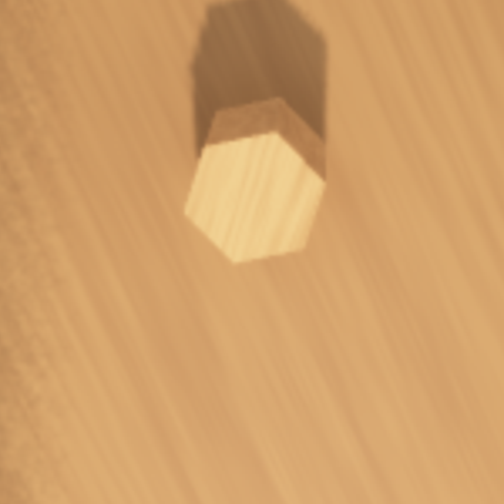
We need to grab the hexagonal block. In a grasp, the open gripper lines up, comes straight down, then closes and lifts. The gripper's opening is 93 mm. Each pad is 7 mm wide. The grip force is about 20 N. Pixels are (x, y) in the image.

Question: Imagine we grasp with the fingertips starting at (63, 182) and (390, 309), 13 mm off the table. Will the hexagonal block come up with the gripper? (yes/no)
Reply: no
